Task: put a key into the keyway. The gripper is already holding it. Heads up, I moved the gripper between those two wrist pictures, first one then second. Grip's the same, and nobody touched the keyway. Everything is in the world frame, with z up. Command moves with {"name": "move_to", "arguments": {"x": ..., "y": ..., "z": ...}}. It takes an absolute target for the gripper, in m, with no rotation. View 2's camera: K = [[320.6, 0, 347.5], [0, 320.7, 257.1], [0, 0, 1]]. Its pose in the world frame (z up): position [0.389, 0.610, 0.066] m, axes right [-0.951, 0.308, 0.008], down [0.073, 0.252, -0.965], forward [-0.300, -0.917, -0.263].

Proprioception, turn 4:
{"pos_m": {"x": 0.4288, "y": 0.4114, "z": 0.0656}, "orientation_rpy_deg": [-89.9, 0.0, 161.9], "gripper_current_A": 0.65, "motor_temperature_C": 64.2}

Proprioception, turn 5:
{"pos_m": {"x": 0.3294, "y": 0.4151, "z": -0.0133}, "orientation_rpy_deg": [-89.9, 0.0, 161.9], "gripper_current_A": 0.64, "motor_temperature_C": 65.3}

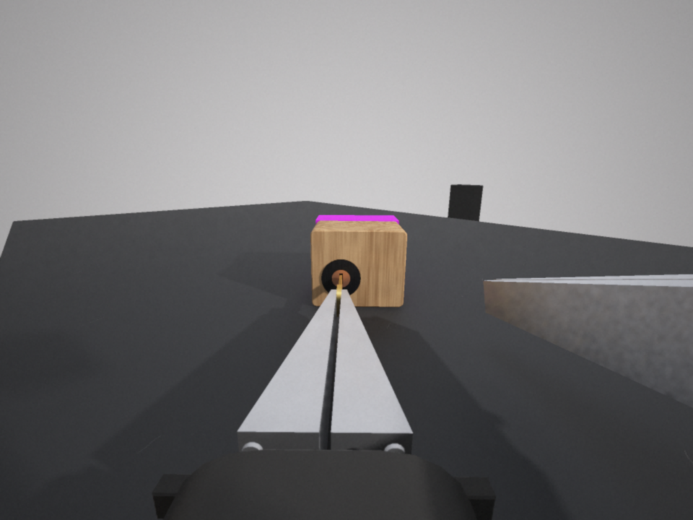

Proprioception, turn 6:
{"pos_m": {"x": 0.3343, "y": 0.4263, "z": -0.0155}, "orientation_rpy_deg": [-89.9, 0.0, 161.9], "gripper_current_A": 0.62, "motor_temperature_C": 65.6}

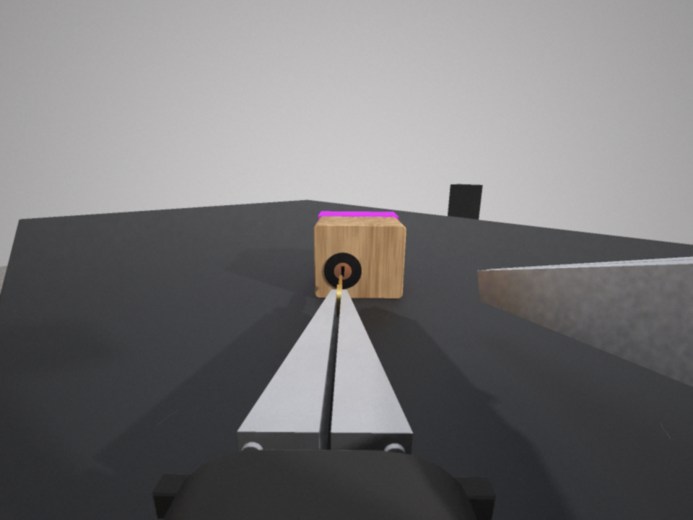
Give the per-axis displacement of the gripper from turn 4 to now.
{"x": -0.0945, "y": 0.0149, "z": -0.0811}

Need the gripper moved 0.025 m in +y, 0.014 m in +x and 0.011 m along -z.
{"name": "move_to", "arguments": {"x": 0.3483, "y": 0.4513, "z": -0.0265}}
